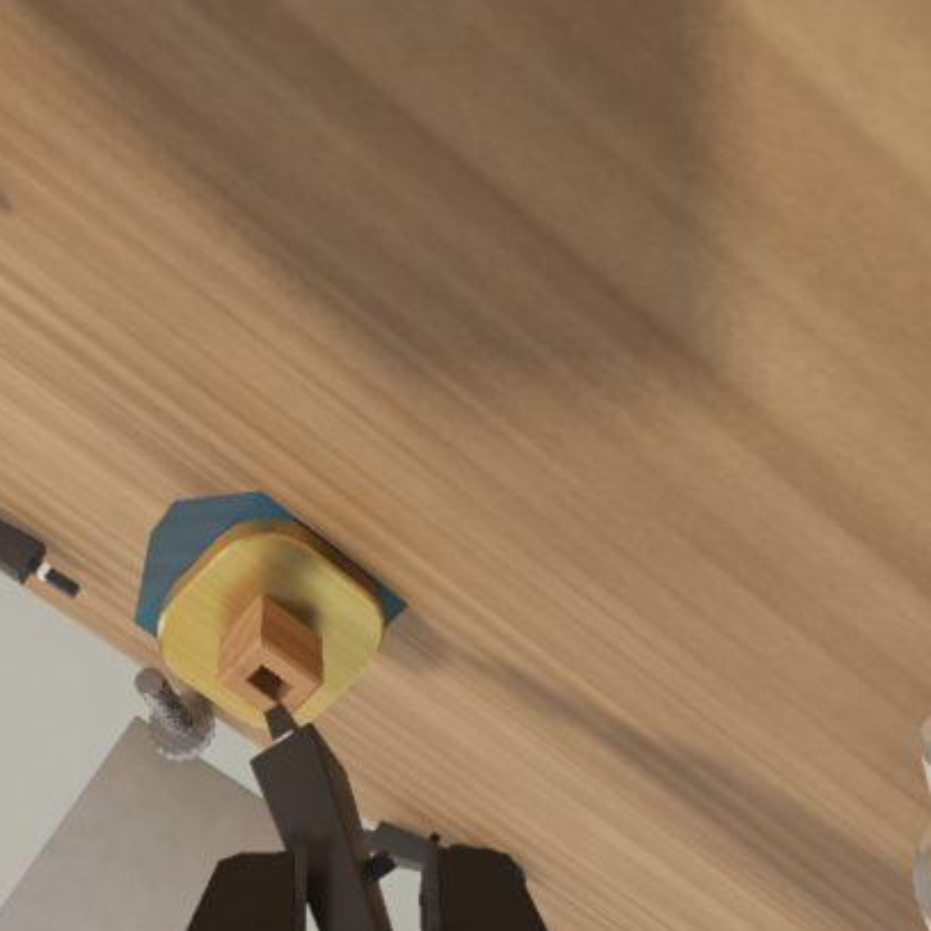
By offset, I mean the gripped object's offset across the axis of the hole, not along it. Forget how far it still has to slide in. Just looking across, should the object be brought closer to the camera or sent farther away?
closer

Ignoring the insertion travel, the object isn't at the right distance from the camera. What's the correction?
Bring it closer to the camera.

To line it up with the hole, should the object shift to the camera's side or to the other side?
the camera's side

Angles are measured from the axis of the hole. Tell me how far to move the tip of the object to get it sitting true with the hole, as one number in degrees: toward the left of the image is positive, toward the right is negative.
-10°

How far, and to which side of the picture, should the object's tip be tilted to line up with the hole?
10° to the right

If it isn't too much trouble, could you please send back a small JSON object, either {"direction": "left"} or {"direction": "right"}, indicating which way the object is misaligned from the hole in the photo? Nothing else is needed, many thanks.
{"direction": "right"}

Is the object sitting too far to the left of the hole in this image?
No

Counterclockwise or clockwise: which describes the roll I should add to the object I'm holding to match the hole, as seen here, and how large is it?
Counterclockwise, 19°.

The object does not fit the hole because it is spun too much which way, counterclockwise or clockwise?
clockwise

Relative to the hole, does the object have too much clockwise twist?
Yes.
